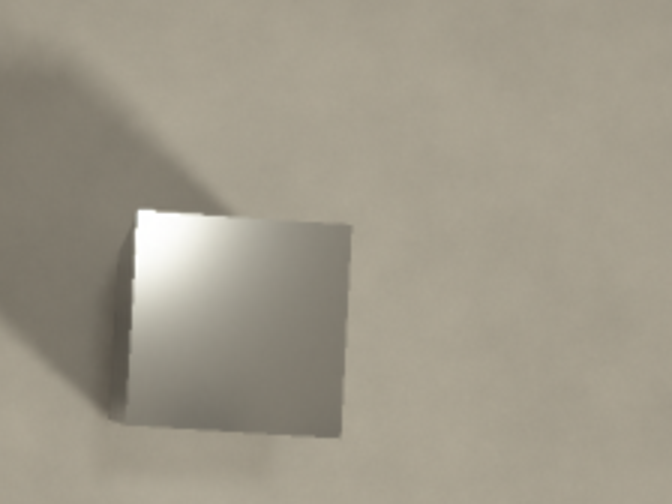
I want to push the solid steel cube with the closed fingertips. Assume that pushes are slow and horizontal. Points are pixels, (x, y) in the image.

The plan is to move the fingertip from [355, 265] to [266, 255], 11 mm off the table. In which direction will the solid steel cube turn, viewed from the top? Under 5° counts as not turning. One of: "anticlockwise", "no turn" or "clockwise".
anticlockwise
